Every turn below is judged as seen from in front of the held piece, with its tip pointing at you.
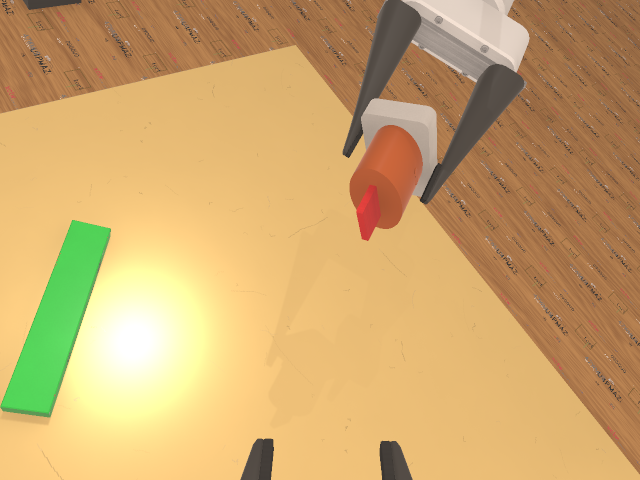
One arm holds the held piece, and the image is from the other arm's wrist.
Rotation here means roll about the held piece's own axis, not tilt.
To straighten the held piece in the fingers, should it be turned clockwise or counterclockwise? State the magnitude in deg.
clockwise, 30.3°
